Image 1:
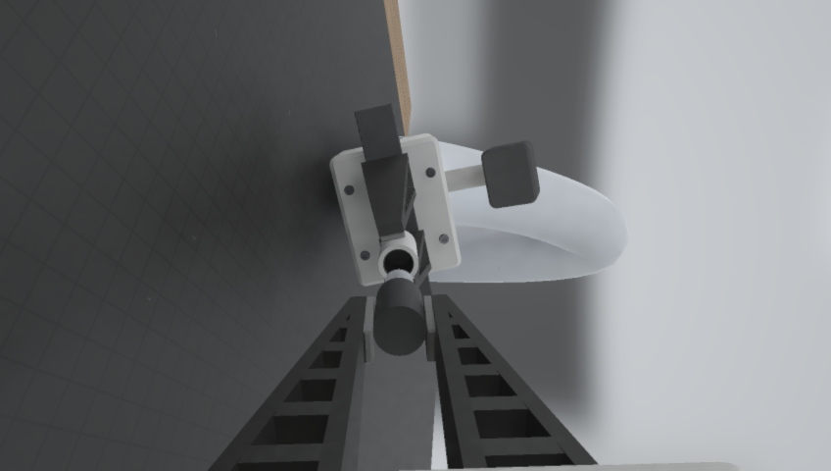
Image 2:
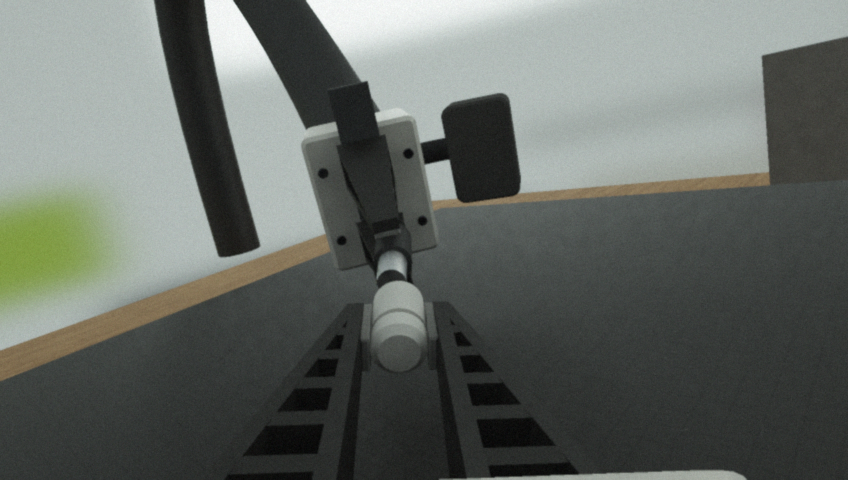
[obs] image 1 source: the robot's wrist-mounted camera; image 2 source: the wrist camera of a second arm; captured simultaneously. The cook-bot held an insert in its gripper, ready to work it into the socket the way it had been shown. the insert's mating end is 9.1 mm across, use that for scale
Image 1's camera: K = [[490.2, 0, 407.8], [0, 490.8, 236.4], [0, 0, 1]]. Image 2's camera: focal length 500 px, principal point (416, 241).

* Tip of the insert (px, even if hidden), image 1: (398, 283)
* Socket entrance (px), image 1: (398, 264)
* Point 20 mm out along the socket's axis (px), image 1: (398, 284)
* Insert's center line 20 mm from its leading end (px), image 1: (399, 307)
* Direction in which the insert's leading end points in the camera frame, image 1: [-0.03, -0.22, 0.97]
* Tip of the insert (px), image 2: (391, 282)
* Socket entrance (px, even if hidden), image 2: (398, 303)
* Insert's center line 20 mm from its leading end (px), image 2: (393, 256)
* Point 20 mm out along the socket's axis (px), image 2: (397, 272)
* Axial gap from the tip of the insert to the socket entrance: 13.8 mm
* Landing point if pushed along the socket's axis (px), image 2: (391, 304)
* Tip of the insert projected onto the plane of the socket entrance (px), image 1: (398, 269)

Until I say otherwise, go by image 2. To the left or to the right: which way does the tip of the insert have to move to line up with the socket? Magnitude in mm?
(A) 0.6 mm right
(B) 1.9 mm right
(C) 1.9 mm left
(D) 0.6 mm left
B

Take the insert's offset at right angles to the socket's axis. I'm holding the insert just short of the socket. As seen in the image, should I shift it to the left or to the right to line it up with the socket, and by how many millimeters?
To the right, 1.9 mm

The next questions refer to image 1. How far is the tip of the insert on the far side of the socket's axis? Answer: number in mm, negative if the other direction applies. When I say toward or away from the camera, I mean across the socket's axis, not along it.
1.9

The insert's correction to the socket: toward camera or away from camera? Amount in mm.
Toward camera, 1.9 mm.
